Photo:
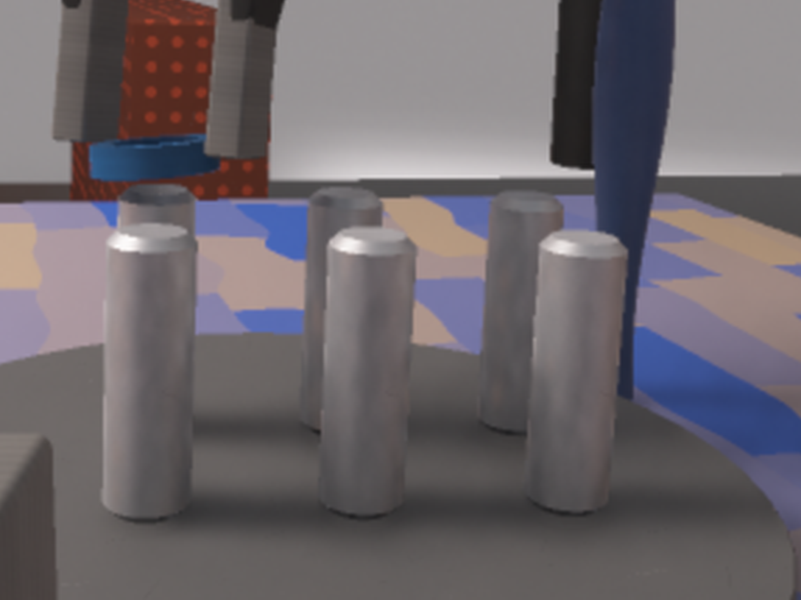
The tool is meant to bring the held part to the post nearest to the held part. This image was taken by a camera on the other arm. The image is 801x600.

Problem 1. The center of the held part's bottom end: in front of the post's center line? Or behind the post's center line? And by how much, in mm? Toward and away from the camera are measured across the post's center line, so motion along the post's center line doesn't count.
Unclear from this view: probably between 7.0 mm in front and 7.0 mm behind. A closer look or another angle would help.

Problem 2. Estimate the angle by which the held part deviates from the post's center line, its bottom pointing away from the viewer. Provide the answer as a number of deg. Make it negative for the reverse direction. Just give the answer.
-4

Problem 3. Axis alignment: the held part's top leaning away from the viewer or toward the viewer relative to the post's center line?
away
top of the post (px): [157, 189]
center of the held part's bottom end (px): [156, 172]
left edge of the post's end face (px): [127, 188]
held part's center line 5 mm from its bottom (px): [154, 149]
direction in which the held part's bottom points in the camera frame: [0.06, 0.99, 0.09]
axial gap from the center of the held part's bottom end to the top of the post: 3.6 mm
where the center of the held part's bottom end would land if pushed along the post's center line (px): [156, 189]
